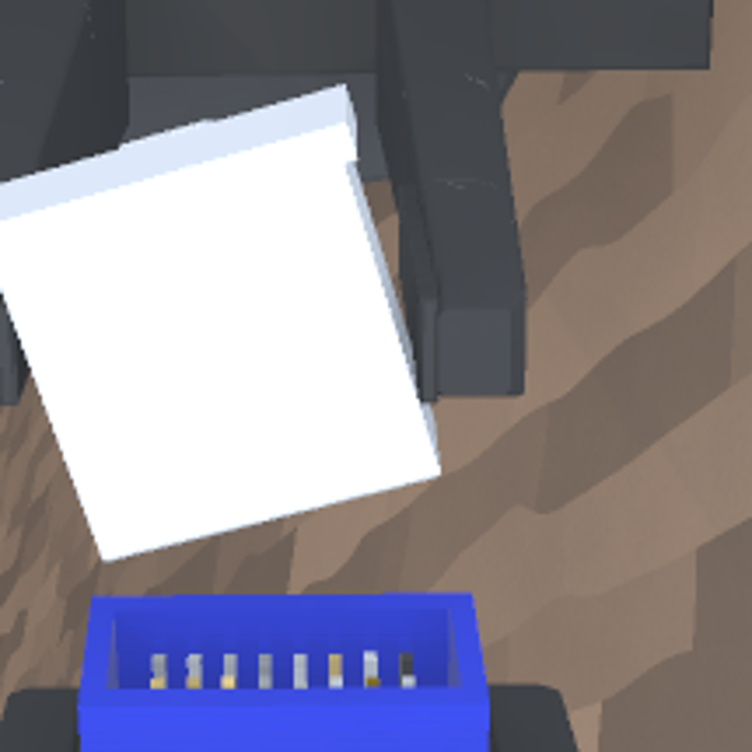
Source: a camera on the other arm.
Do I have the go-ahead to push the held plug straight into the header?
No. Swing the held plug's back end 16 deg to the right and 7 deg toward the viewer, pivoting on its leading end. Move the held plug 0.003 m toward the viewer. Then guide it straight in.

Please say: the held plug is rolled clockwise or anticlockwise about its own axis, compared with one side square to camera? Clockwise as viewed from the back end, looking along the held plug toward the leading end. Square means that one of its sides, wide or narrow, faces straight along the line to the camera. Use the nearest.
clockwise

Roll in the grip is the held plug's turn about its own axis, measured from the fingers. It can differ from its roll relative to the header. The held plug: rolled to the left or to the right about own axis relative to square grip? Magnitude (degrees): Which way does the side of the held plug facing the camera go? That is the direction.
left, 1 deg

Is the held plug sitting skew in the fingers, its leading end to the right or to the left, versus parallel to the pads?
right

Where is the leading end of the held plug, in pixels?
(272, 494)

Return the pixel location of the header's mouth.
(282, 647)

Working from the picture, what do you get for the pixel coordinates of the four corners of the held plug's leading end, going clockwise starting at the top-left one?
(116, 508), (435, 425), (442, 478), (104, 565)

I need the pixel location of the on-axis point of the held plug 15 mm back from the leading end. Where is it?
(189, 251)

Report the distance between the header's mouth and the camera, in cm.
11.3 cm

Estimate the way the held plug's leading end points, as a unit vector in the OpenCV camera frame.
[0.30, 0.91, 0.29]

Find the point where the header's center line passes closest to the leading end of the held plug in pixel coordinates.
(280, 524)

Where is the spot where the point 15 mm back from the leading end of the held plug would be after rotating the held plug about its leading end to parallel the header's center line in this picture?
(268, 253)

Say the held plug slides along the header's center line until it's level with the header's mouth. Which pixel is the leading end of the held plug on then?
(274, 615)

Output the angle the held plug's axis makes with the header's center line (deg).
18 deg
